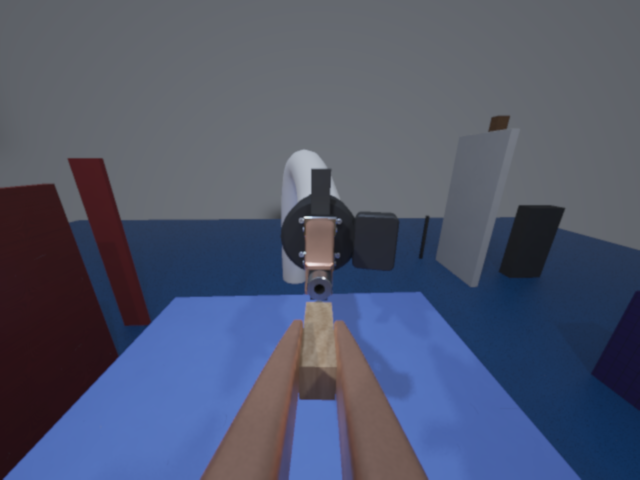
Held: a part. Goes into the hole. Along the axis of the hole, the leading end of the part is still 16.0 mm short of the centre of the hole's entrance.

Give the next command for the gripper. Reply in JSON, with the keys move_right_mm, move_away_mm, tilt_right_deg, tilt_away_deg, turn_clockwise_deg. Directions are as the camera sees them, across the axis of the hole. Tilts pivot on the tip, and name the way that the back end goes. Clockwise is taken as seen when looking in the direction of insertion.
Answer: {"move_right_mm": 0.2, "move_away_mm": 0.2, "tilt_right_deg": 0, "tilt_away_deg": 0, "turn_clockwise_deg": 0}
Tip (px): (318, 305)
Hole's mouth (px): (319, 289)
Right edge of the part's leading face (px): (324, 305)
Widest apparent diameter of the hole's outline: 11 px
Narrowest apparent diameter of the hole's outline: 10 px
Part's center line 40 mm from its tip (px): (317, 376)
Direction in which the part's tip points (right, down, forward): [0.01, -0.27, 0.96]
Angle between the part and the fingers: 6 degrees
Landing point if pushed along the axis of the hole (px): (319, 288)
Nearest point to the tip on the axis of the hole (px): (319, 305)
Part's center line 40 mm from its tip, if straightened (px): (317, 376)
